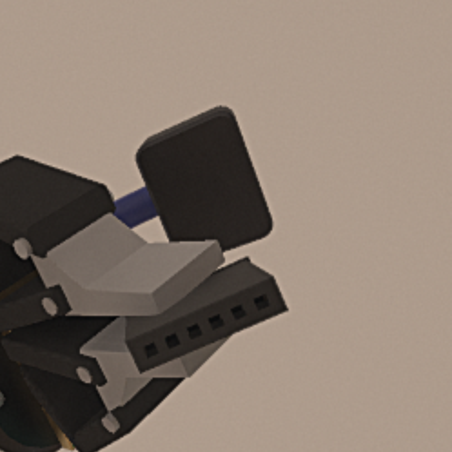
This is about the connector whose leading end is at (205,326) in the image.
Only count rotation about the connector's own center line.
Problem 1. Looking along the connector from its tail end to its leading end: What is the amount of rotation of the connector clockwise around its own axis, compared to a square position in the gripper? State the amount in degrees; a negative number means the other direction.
2
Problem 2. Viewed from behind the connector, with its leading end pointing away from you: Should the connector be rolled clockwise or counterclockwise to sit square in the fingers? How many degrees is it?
counterclockwise, 2 degrees
